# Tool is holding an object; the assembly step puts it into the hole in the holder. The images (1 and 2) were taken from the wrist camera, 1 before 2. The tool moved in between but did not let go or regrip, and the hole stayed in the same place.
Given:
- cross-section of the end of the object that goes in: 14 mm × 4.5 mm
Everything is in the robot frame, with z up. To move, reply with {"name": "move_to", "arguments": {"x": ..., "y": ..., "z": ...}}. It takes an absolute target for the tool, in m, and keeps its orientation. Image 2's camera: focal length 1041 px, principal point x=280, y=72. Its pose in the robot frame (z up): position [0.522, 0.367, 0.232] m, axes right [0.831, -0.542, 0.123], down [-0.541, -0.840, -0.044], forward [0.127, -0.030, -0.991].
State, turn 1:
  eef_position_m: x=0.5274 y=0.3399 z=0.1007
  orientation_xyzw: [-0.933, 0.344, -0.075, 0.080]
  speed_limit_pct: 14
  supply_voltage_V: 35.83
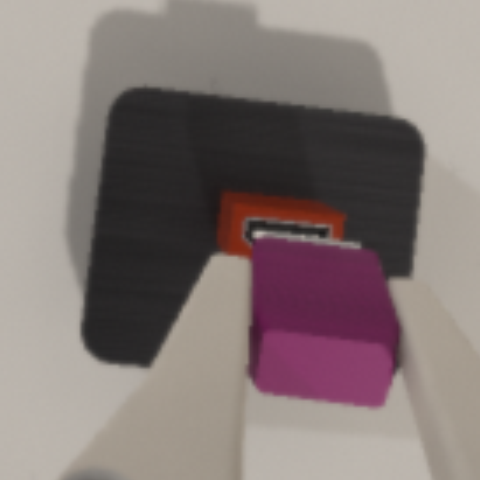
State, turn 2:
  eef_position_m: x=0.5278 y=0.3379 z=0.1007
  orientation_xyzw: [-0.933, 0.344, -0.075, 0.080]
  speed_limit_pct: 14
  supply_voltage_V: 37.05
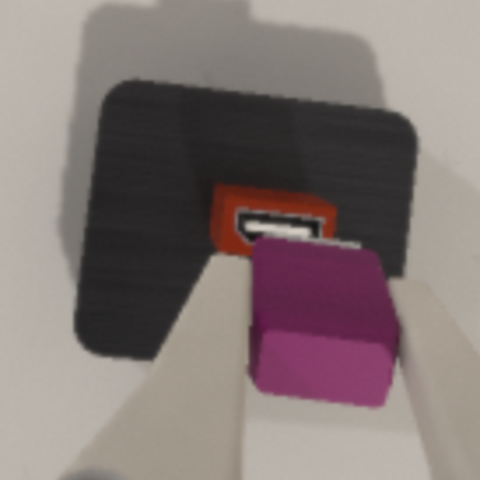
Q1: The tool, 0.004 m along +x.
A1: {"name": "move_to", "arguments": {"x": 0.5318, "y": 0.3379, "z": 0.1007}}
